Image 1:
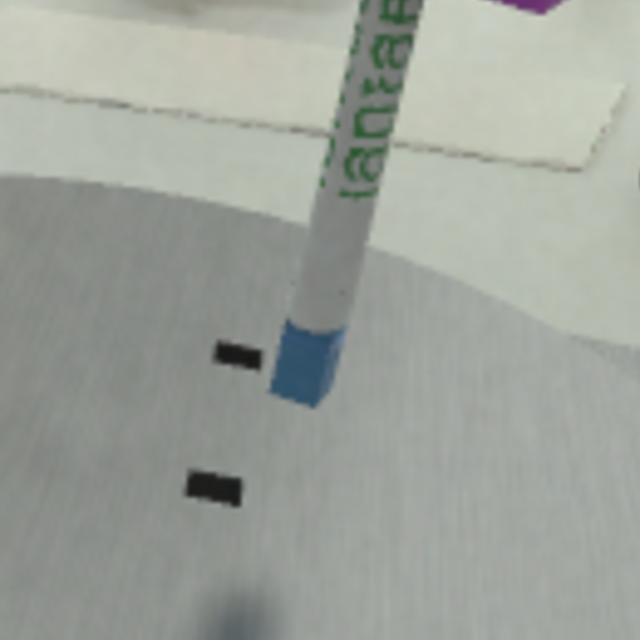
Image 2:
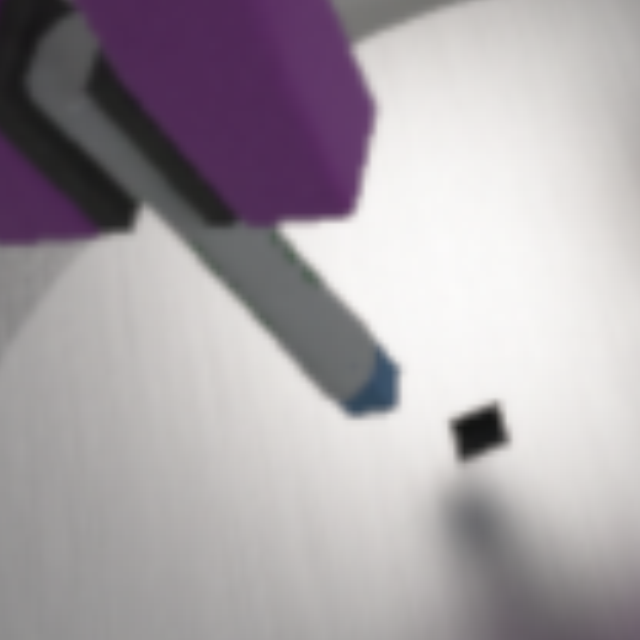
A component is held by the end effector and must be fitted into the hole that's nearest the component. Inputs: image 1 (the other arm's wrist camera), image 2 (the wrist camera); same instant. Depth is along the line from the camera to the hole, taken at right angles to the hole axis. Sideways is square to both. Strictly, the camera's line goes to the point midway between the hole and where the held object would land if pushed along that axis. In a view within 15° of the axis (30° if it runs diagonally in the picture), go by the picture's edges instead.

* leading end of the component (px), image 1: (299, 392)
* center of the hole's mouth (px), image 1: (214, 487)
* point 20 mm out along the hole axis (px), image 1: (264, 257)
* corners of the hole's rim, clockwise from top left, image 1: (190, 468), (243, 479), (239, 506), (184, 495)
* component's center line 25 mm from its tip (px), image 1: (374, 75)
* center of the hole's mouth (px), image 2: (479, 431)
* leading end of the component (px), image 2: (376, 394)
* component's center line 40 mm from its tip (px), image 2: (138, 131)
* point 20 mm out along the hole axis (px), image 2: (396, 329)
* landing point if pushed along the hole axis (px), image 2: (420, 442)
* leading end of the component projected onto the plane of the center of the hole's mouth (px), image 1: (272, 506)
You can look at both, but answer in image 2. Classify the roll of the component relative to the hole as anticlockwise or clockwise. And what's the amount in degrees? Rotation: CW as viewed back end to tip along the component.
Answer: Can't tell exactly from this view: somewhere between 31° clockwise and 6° anticlockwise. A closer look or another angle would help.
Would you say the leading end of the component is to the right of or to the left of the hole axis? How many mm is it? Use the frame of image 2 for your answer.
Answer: left, 4.1 mm
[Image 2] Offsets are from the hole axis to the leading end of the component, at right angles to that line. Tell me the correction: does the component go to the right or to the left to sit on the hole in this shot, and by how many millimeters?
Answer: To the right, 4.1 millimeters
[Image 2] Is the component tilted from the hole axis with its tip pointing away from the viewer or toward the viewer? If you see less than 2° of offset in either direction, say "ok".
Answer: ok
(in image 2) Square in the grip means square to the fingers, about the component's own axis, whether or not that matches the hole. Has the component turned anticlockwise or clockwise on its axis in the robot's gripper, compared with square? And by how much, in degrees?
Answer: Unclear from this view: probably between 13° clockwise and 24° anticlockwise. I'd look again from closer, or from another side.
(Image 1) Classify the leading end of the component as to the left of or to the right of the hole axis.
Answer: right
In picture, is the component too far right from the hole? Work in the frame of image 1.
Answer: Yes
